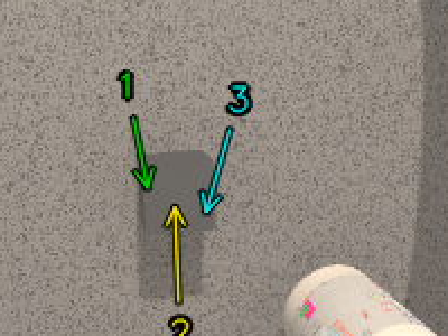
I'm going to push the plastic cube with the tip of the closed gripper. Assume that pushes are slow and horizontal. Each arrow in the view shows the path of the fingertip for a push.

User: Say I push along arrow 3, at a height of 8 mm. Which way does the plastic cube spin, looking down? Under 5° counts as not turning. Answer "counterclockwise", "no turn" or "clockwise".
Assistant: clockwise
